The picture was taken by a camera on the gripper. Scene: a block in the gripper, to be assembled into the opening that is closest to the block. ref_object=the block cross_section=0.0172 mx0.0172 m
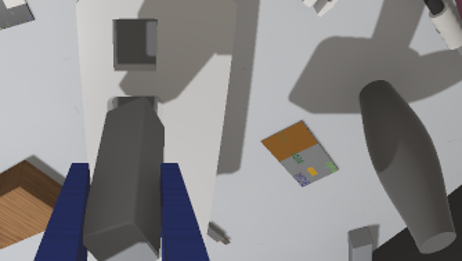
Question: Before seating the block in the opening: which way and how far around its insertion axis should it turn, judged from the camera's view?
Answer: clockwise 29°
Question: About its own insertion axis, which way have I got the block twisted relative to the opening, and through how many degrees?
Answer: Counterclockwise, through 29 degrees.
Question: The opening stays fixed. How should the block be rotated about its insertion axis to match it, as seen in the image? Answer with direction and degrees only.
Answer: clockwise 29 degrees
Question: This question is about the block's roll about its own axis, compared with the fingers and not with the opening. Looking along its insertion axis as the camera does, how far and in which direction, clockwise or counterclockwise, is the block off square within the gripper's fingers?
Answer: It's 28° counterclockwise off square in the fingers.
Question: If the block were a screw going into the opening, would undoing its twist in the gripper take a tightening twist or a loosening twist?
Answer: It would take a tightening twist of 28 degrees.
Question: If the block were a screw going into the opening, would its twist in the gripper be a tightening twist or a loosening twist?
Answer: It would be a loosening twist of 28 degrees.
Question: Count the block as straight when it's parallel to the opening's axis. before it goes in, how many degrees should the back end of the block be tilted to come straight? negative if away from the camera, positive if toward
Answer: -4°
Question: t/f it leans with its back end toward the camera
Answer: true
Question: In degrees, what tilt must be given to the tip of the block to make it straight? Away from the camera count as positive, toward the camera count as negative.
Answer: -4°
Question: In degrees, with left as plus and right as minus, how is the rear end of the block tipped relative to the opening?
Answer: +4°
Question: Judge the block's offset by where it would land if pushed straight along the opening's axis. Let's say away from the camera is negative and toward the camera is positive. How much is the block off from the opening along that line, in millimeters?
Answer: +7.2 mm
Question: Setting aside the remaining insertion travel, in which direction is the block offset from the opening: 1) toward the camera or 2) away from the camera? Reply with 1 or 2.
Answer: 1
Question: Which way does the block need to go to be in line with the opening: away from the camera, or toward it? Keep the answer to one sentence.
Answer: It needs to go away from the camera.
